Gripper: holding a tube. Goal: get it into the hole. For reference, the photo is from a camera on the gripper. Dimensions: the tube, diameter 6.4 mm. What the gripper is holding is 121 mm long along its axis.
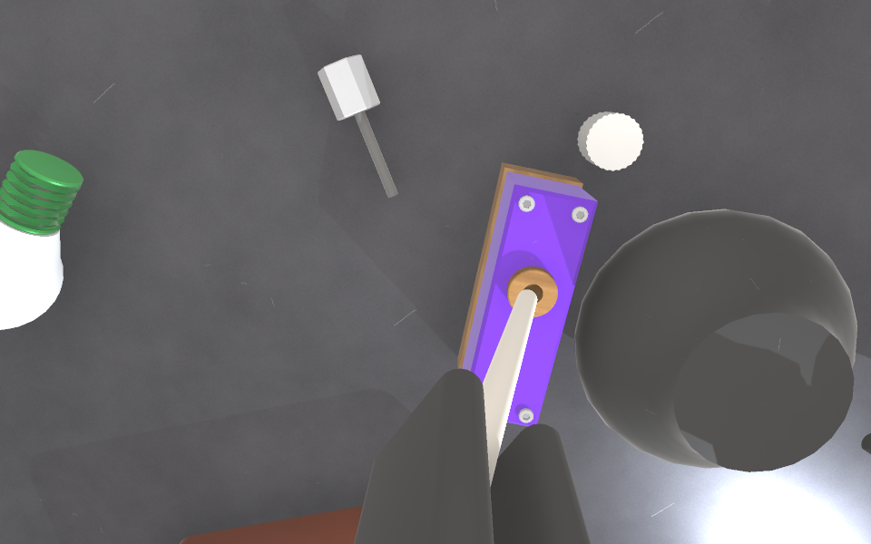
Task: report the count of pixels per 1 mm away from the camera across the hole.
2.7
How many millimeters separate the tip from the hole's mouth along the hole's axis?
21.9 mm
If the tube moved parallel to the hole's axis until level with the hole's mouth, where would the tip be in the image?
(521, 279)
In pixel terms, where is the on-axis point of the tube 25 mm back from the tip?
(520, 318)
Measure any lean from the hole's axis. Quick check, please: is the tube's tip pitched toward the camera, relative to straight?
No
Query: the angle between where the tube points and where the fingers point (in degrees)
11
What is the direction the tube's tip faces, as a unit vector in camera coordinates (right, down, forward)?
[0.21, -0.17, 0.96]
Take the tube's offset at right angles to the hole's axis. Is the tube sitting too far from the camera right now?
No
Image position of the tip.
(527, 299)
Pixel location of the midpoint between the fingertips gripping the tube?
(466, 455)
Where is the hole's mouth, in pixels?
(532, 293)
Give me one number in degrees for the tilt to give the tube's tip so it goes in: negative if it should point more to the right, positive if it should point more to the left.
+7°
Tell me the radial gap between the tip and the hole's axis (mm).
6.8
